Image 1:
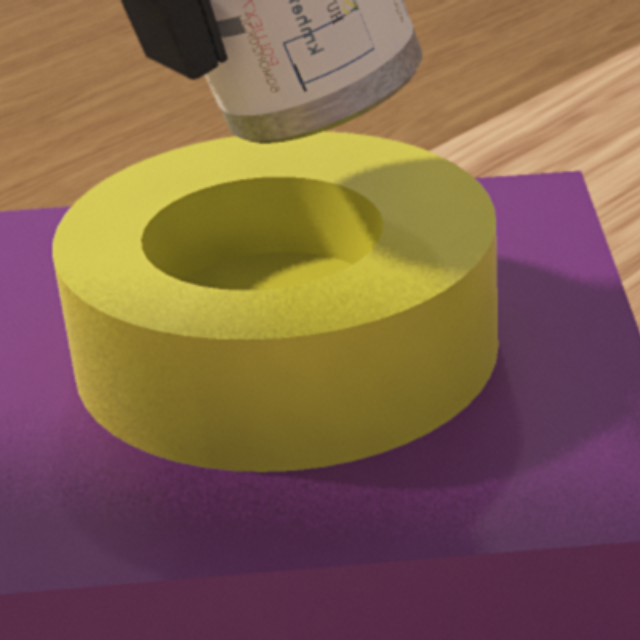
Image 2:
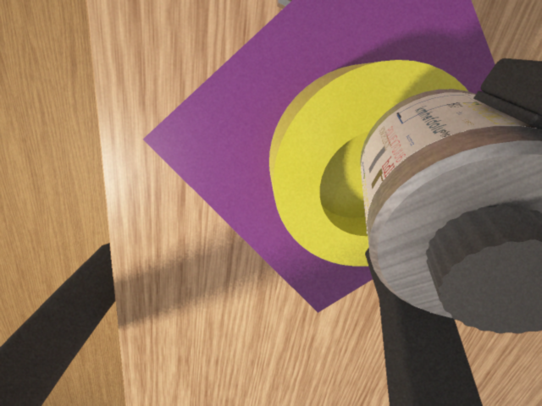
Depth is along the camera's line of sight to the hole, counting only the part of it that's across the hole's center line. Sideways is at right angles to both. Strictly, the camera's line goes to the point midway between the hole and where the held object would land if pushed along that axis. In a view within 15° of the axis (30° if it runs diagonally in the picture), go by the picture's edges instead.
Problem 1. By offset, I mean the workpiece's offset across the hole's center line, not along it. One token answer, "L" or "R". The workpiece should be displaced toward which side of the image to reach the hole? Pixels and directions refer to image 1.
L
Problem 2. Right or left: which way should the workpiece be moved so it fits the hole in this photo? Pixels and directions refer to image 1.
left
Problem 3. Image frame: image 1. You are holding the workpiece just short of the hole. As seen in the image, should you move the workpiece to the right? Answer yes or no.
No
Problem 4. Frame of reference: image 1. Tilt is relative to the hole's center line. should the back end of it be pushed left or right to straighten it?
right
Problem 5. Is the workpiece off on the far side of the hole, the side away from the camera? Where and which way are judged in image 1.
Yes
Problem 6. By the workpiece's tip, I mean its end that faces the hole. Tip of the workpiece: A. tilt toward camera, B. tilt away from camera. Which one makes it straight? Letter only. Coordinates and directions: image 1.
B
